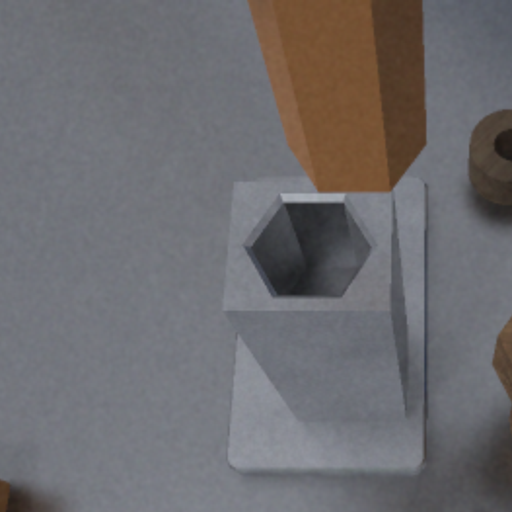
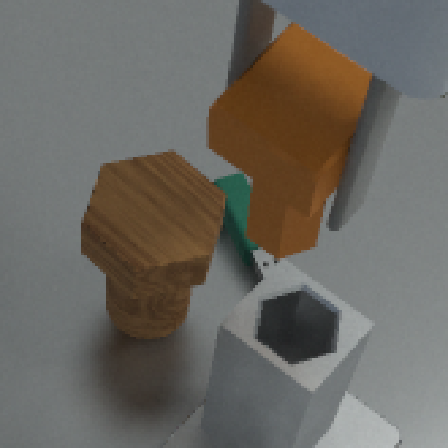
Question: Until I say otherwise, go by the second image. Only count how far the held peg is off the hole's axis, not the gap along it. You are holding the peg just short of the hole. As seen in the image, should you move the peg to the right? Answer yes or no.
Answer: Yes
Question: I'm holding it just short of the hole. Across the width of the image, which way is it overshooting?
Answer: To the left.
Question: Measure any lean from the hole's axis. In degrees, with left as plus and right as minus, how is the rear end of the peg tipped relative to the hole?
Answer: +2°
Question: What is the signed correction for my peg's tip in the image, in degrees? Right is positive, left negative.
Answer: -2°
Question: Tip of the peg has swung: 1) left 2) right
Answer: 2
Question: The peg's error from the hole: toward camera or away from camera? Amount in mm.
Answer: Away from camera, 7.8 mm.
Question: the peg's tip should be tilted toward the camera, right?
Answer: yes
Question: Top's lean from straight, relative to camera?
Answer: 6° toward the camera.
